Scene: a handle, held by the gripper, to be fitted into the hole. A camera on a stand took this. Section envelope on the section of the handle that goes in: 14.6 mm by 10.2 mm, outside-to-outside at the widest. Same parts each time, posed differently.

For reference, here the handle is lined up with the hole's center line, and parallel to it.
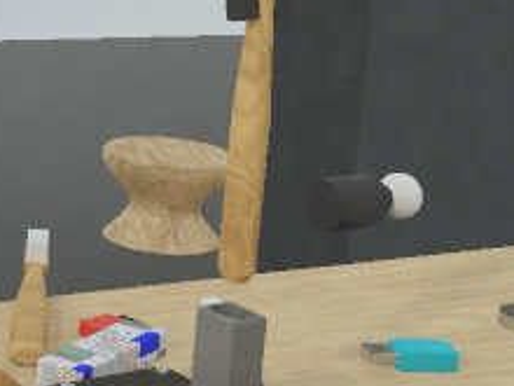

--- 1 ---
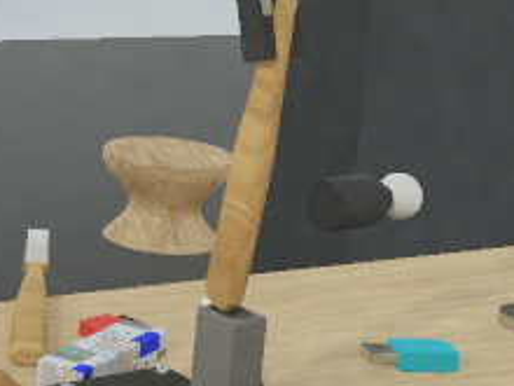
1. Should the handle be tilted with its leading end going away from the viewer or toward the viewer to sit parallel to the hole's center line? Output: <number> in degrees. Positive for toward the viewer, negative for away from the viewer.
8
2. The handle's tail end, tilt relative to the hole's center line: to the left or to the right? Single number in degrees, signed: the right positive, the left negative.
6
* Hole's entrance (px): (232, 311)

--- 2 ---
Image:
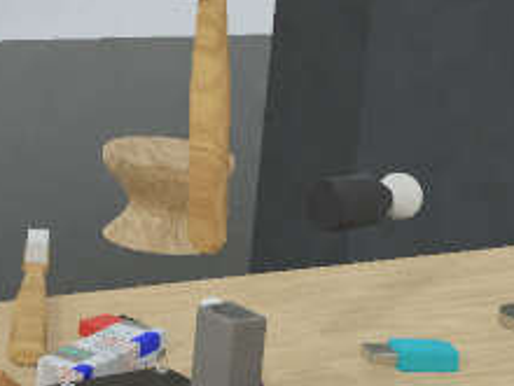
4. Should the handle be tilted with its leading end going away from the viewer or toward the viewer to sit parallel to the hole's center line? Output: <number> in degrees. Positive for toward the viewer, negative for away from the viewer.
3
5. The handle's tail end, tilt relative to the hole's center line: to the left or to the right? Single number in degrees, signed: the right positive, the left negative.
-4
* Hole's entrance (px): (232, 311)

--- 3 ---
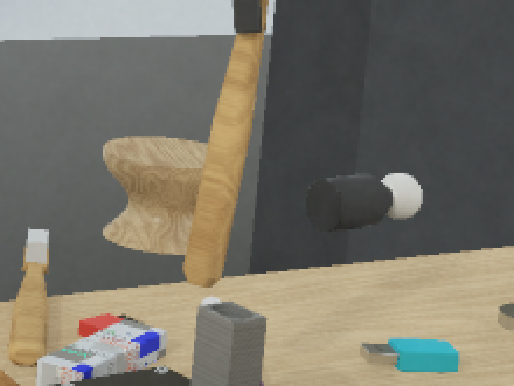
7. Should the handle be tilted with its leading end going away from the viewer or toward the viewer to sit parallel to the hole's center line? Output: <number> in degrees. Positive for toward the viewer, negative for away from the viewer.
-8
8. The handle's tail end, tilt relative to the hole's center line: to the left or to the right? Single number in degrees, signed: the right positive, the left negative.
6
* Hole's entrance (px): (232, 311)

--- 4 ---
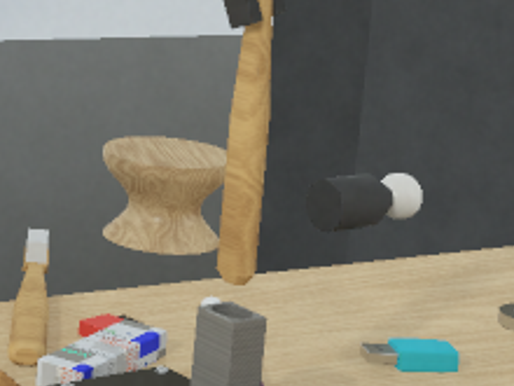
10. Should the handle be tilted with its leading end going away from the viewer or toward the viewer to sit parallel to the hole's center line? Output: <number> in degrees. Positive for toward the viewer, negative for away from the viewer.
0
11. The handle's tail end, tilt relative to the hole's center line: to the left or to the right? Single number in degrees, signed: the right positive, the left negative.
0
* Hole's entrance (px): (232, 311)

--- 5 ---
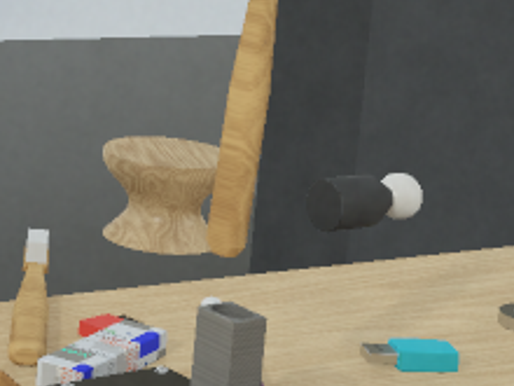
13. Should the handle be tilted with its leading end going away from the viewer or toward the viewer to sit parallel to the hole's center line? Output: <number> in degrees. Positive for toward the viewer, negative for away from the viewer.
-4
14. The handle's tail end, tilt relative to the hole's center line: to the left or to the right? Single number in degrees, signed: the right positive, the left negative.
3
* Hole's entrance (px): (232, 311)

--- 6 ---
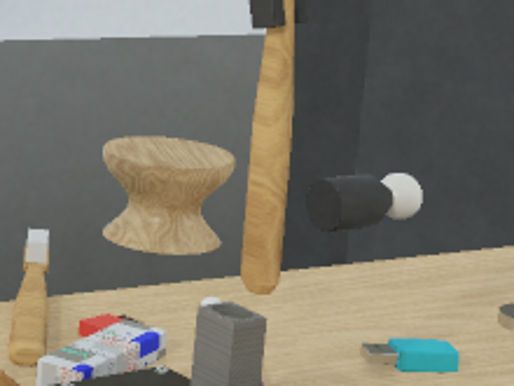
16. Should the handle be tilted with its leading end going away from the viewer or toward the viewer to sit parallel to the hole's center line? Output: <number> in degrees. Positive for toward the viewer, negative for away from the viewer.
-1
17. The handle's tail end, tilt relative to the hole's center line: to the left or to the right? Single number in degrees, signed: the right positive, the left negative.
-1
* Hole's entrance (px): (232, 311)

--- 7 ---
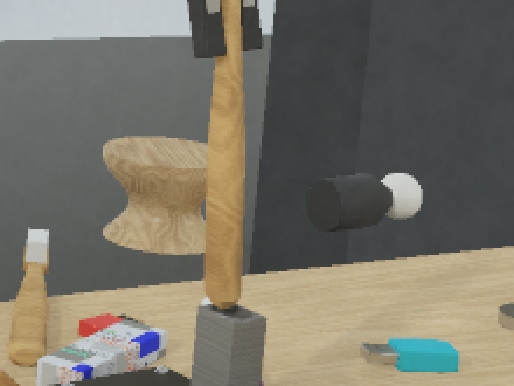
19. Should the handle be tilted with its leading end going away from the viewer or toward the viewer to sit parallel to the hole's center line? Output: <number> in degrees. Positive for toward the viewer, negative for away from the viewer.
8
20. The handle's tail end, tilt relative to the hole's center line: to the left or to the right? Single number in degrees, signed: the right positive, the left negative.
-4
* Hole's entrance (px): (232, 311)
